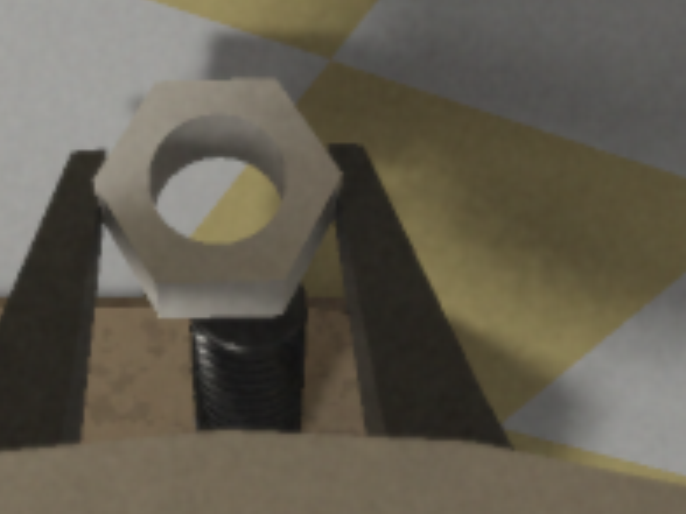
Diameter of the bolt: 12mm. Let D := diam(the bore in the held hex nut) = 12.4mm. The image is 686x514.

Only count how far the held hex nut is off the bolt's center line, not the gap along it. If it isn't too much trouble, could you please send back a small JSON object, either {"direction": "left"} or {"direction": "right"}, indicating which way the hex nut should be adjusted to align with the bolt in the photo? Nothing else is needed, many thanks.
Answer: {"direction": "right"}
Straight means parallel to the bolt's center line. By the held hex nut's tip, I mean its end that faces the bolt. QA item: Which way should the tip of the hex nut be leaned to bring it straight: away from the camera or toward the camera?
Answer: The tip should be leaned 15.0° toward the camera.
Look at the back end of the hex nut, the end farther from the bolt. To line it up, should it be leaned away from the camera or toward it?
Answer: Away
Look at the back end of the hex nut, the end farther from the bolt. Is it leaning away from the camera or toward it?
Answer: Toward it
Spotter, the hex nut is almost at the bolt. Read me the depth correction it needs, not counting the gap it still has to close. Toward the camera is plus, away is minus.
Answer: +2.1 mm
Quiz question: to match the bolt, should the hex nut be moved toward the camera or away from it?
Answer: Toward it
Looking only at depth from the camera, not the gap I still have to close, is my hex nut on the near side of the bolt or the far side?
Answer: It's on the far side.
